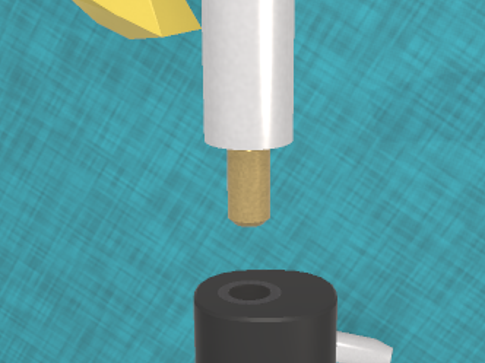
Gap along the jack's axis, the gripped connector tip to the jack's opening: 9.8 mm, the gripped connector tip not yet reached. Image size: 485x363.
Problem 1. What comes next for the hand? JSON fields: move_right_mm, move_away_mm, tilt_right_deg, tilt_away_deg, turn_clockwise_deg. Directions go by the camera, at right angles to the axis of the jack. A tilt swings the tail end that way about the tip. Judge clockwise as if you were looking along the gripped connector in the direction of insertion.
{"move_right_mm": 0.0, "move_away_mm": 0.0, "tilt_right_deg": 0, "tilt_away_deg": 0, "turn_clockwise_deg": 0}

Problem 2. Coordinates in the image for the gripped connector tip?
[249, 222]

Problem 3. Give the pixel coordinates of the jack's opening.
[249, 292]

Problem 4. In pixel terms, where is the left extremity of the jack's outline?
[227, 292]

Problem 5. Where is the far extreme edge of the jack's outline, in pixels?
[249, 284]

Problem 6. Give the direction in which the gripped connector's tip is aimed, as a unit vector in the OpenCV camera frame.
[0.00, 0.94, 0.35]

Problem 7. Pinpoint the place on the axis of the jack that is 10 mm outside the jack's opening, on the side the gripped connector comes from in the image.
[249, 221]

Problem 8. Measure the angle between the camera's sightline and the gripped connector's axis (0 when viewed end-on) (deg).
72

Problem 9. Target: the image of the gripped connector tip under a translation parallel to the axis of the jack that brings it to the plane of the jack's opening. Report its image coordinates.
[249, 292]
